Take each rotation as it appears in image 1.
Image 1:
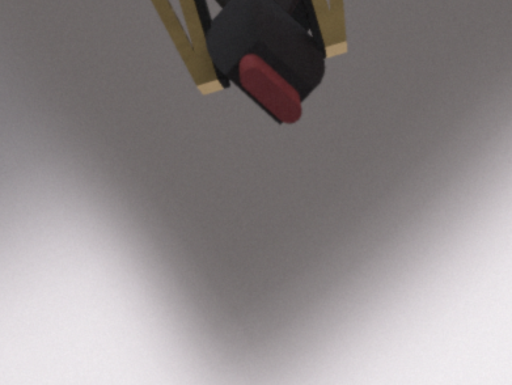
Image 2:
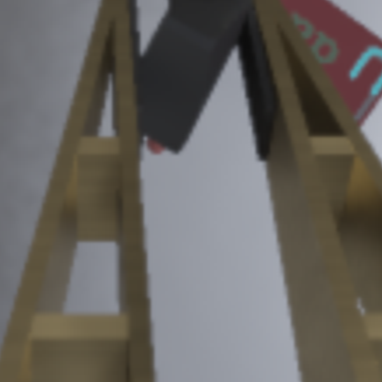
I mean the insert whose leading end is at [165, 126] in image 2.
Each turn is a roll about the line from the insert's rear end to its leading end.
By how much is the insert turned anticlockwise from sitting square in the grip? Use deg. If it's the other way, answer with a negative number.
+30.8
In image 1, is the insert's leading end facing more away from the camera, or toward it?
Toward
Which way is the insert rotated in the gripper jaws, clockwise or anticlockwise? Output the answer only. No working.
Anticlockwise
